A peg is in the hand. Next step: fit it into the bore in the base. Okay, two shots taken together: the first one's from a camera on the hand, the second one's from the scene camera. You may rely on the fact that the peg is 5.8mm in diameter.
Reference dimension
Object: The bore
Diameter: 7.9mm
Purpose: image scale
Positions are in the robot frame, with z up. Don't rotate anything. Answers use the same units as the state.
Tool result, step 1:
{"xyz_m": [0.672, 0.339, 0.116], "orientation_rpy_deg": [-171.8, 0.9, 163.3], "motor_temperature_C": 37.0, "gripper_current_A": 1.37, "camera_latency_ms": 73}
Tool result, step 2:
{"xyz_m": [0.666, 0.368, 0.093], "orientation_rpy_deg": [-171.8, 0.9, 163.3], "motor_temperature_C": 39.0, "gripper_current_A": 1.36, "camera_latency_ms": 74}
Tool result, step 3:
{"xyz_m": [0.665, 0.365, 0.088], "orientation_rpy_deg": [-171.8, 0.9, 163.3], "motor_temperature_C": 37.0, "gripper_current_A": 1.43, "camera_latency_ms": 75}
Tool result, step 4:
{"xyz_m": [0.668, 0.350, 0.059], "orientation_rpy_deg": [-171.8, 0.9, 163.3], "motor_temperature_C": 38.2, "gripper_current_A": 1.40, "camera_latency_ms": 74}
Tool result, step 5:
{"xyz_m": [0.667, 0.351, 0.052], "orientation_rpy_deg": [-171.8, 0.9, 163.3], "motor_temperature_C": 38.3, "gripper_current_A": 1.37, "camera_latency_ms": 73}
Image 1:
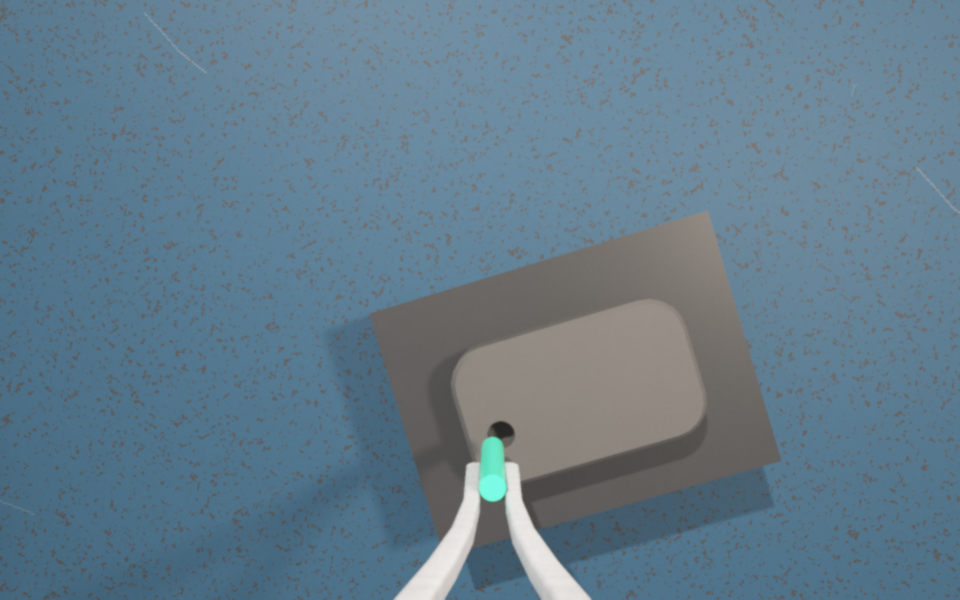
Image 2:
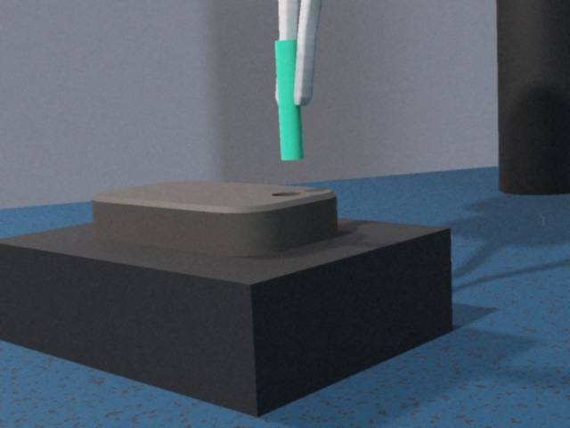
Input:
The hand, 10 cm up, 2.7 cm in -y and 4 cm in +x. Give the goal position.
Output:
[0.707, 0.324, 0.152]
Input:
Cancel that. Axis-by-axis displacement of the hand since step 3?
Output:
[0.002, -0.014, -0.036]
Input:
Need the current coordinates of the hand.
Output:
[0.667, 0.351, 0.052]
